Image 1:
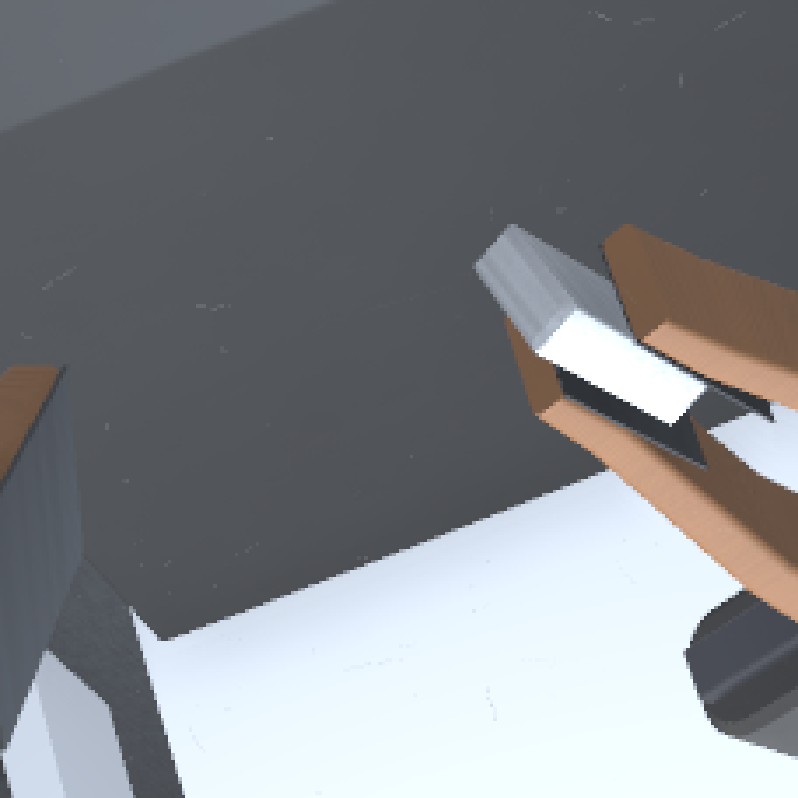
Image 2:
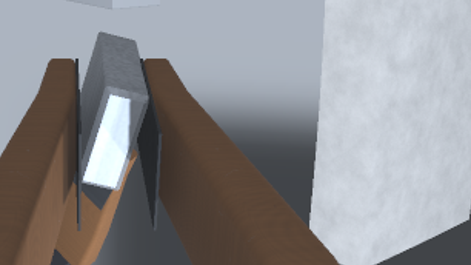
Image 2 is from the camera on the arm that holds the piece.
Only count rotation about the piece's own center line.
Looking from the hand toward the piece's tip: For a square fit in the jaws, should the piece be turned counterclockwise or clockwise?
Counterclockwise
